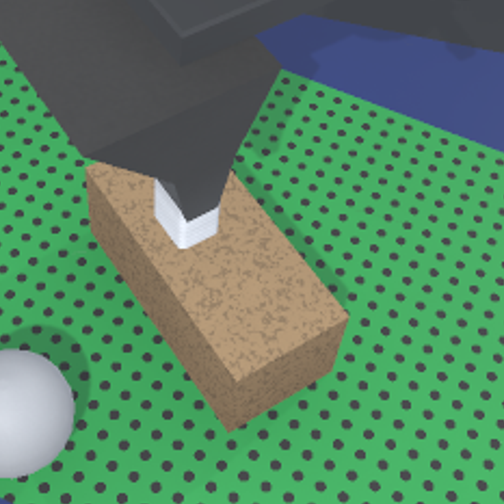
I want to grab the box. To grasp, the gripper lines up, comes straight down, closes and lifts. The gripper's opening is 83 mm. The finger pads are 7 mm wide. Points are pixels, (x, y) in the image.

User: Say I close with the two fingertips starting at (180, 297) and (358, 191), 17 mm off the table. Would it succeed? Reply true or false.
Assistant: false
